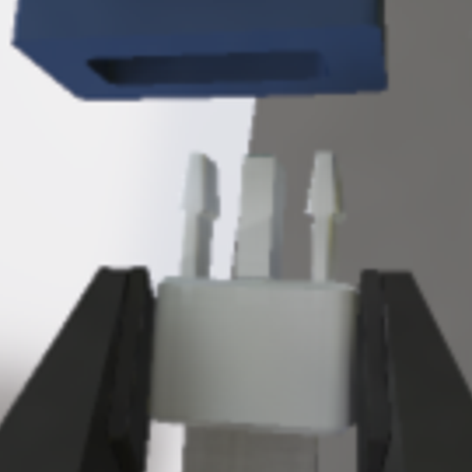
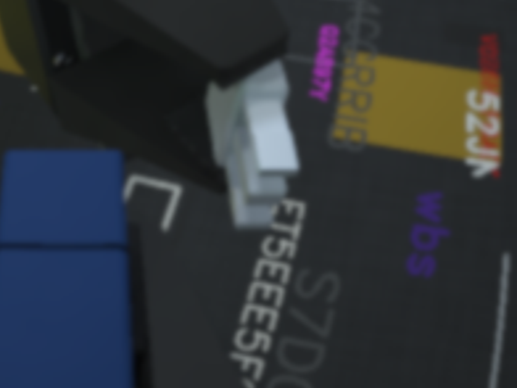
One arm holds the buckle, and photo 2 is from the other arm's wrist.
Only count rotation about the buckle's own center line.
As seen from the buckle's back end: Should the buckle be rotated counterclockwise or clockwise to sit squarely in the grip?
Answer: Clockwise
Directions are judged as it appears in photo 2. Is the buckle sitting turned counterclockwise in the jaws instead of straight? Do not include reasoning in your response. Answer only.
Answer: No
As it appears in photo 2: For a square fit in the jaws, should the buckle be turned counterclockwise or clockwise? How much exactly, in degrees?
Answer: Counterclockwise, 12°
